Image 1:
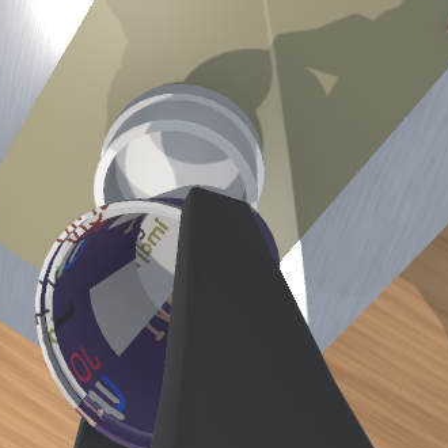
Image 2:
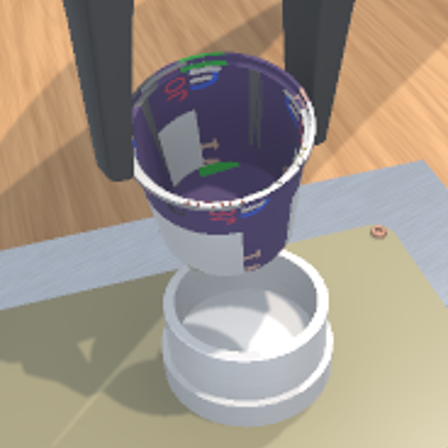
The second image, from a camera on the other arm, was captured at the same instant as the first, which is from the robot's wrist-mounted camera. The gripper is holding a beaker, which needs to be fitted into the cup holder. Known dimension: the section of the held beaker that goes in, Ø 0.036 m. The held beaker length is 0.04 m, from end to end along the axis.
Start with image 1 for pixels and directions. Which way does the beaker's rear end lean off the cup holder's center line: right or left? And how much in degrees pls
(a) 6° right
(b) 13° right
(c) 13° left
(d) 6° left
c
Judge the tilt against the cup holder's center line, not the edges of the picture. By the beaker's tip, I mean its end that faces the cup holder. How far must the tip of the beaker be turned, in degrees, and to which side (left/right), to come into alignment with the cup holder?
13 degrees, left
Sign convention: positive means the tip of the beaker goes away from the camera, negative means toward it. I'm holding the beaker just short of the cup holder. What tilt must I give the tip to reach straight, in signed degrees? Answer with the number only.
-14
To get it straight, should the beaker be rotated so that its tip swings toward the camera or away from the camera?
Toward the camera
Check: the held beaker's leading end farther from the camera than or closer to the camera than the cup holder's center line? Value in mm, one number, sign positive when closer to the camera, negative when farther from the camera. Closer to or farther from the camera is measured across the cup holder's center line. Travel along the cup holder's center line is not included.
-3.0
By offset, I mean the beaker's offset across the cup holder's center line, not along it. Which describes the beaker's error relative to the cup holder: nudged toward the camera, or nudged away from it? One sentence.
It's nudged away from the camera.
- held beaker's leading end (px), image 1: (203, 260)
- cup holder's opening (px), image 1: (173, 197)
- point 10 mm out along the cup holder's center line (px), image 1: (168, 216)
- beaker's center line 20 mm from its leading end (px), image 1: (178, 288)
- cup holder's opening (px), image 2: (245, 297)
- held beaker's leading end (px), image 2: (227, 215)
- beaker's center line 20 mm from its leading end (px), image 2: (222, 173)
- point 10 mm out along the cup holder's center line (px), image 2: (245, 271)
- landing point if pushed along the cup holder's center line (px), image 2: (229, 273)
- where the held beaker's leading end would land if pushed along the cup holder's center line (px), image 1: (208, 215)
